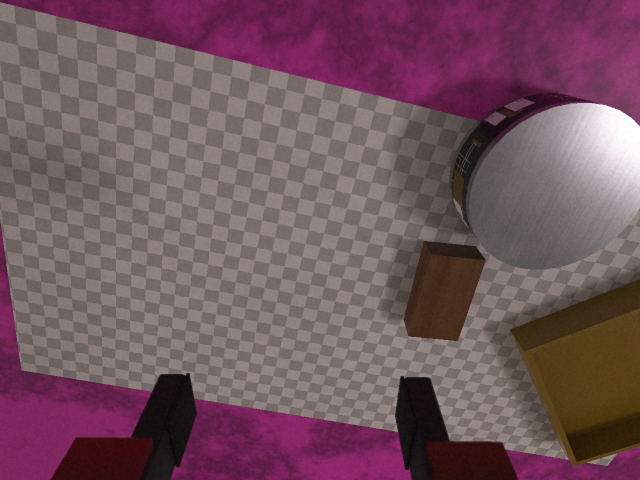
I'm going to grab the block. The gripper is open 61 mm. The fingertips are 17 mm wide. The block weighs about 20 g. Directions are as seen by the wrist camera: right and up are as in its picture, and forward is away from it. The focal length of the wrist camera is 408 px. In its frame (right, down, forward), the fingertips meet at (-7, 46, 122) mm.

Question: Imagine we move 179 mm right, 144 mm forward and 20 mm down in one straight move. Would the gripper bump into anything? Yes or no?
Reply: Yes

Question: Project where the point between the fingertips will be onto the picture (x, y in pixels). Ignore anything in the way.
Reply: (584, 342)

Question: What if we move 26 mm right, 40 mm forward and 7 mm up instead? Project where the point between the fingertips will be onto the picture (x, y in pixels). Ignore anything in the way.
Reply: (365, 339)

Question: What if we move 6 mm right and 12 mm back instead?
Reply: (315, 411)

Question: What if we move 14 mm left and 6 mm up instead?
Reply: (247, 374)

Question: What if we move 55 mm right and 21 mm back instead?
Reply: (511, 426)

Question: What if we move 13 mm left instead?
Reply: (252, 394)

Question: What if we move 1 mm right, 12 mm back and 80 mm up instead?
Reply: (298, 114)

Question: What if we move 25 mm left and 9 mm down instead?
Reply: (212, 425)
